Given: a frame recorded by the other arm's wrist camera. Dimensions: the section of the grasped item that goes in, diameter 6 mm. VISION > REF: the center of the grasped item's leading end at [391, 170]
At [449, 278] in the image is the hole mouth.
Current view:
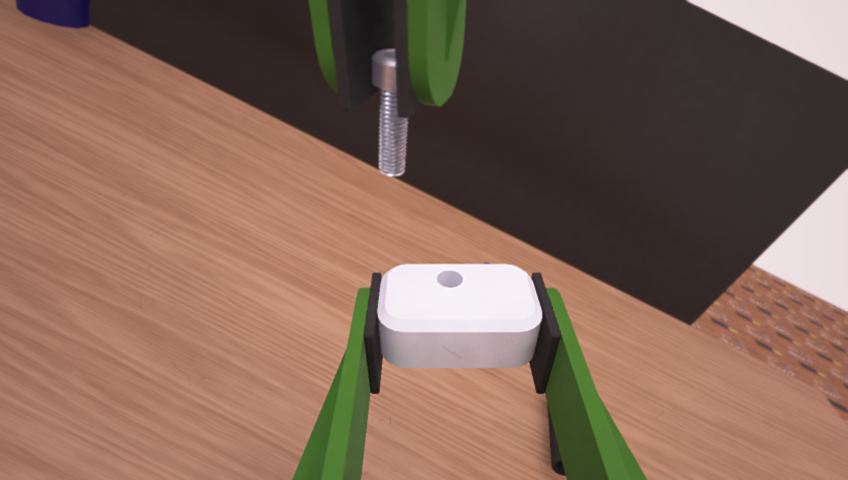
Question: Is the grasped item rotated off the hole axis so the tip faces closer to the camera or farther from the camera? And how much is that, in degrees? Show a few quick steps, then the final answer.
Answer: If it were straight, the grasped item would be seen about 63° from end-on
It's seen about 60° from end-on
Its tail end leans 63 - 60 = 3° closer to the camera, so its tip points farther from the camera
Answer: Farther, 3°

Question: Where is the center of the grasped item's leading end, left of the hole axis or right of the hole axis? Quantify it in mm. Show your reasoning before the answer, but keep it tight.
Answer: Tip at [391, 170], hole at [449, 278]
Gap along the axis ≈ 33.1 mm
Pushed straight in, it lands at [396, 279]
Its miss has a component of 52.8 px left
Scale that way ≈ 3.64 px/mm
Offset = 52.8 / 3.64 = 14.5 mm
Answer: Left, 14.5 mm

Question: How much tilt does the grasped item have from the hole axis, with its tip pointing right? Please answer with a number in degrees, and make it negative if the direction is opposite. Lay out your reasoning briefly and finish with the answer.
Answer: Tip at [391, 170]
20 mm back along its center line: [395, 83]
If it were straight, that would be at [387, 81]
The difference has a component of 7.8 px right
At about 4.94 px/mm, that's 7.8 / 4.94 = 1.6 mm
Its tail end leans asin(1.6 / 20) = 5° that way, so its tip points left
Answer: -5
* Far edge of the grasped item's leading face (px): [392, 164]
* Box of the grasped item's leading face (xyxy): [379, 164, 404, 176]
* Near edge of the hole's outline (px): [450, 287]
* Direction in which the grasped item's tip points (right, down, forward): [-0.08, 0.77, 0.63]
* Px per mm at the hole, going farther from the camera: 2.4
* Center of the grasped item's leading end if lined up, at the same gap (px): [454, 169]
